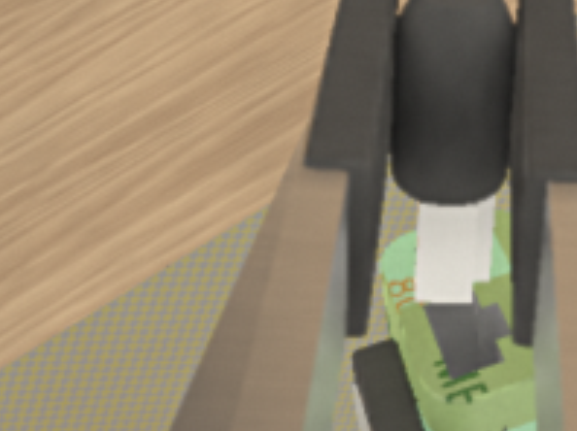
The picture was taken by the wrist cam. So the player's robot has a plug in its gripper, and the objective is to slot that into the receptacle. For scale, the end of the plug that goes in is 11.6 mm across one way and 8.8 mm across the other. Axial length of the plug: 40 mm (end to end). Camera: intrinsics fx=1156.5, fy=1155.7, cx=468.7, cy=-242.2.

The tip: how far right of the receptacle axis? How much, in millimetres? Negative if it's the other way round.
-2
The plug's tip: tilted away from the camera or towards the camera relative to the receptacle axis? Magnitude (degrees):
away, 1°
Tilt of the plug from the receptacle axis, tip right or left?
left
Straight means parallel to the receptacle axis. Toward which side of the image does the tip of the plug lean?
Left
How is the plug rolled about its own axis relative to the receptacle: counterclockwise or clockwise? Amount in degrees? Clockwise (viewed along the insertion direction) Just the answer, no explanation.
clockwise, 18°
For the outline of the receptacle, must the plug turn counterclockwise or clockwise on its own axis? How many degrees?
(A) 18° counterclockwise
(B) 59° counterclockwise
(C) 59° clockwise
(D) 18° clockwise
A
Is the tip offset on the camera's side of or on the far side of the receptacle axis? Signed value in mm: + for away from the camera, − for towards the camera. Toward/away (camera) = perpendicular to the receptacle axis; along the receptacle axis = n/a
0
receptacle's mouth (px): (462, 332)
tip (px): (443, 265)
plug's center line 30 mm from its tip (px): (454, 60)
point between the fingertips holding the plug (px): (455, 44)
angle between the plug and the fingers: 90°
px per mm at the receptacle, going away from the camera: 6.5
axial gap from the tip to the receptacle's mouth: 11 mm
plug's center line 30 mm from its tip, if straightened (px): (422, 60)
